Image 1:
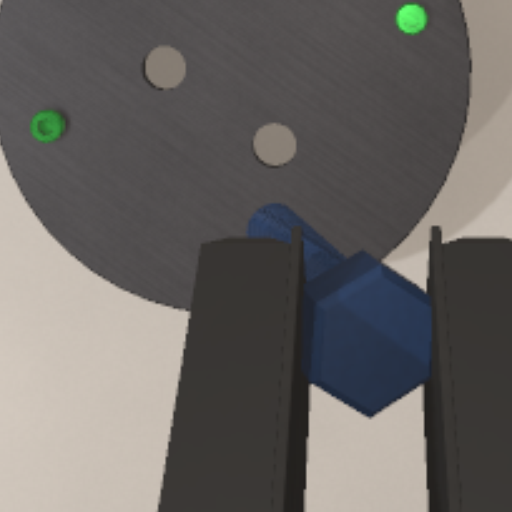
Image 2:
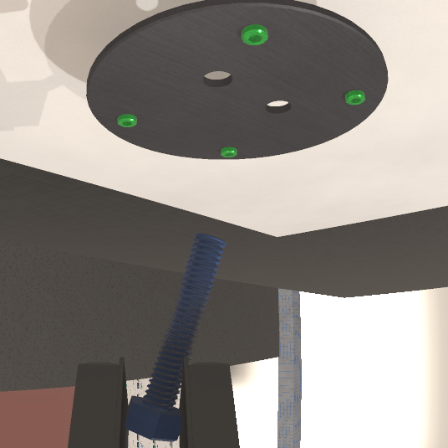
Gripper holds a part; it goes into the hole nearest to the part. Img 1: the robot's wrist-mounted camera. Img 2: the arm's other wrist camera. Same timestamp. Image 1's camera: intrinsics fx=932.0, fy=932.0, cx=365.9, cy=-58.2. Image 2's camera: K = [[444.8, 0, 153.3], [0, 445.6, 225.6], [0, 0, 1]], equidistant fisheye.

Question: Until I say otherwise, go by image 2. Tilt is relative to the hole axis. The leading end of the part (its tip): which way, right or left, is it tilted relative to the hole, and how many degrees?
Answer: Right, 18°

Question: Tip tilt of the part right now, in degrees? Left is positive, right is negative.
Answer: -18°

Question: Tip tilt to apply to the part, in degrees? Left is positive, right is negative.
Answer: +18°

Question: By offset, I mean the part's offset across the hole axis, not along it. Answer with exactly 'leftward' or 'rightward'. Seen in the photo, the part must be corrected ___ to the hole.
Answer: rightward

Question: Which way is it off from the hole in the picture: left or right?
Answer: Left

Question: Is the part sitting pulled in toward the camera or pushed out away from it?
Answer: Pulled in toward the camera, 3.1 mm.

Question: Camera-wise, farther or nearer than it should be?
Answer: Nearer

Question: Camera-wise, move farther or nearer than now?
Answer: Farther
